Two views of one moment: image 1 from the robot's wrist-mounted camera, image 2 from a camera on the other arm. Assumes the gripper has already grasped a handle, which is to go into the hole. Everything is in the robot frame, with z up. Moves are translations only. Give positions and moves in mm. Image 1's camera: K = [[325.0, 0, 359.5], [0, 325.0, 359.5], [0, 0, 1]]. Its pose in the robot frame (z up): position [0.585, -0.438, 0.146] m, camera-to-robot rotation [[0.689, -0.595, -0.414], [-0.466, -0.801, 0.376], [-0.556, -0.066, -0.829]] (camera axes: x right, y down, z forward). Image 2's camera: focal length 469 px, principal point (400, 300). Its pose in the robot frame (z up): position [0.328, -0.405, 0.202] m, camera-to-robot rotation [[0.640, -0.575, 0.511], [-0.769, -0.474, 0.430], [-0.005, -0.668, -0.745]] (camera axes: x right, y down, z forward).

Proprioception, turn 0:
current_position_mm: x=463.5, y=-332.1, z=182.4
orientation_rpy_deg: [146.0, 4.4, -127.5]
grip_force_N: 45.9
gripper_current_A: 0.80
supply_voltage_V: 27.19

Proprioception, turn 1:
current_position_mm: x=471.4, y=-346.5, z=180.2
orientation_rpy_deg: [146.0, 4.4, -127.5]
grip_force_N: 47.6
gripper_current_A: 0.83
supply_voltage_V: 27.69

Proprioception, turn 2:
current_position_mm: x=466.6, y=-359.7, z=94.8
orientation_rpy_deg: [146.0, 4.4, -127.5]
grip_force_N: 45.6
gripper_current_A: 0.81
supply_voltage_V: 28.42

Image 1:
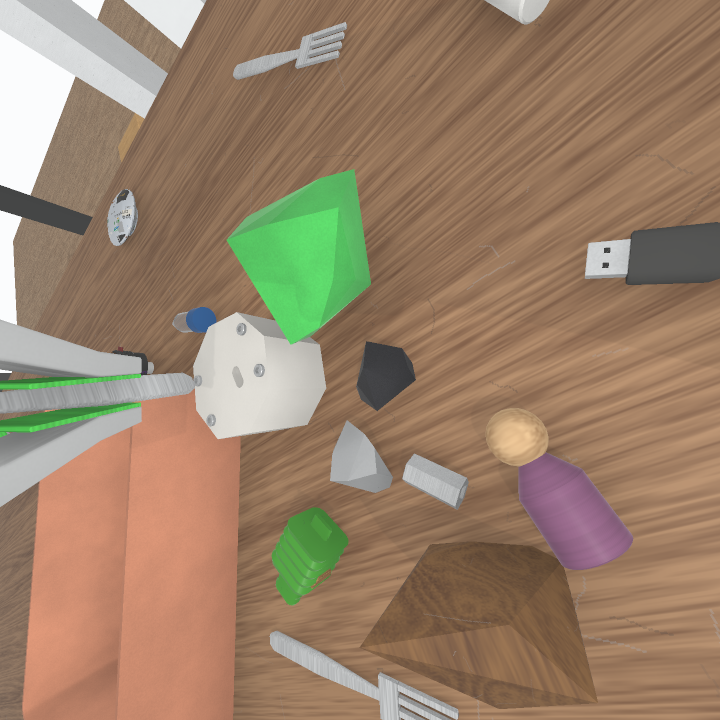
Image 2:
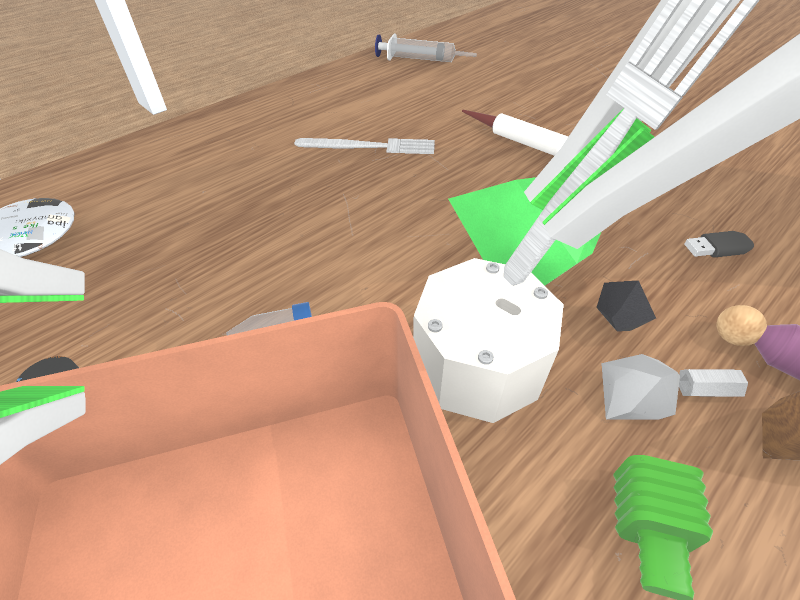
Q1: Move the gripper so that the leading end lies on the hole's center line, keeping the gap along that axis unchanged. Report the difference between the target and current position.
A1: x=5.7, y=-0.2, z=0.0
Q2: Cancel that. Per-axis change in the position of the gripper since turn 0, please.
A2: x=3.1, y=-27.6, z=-87.6
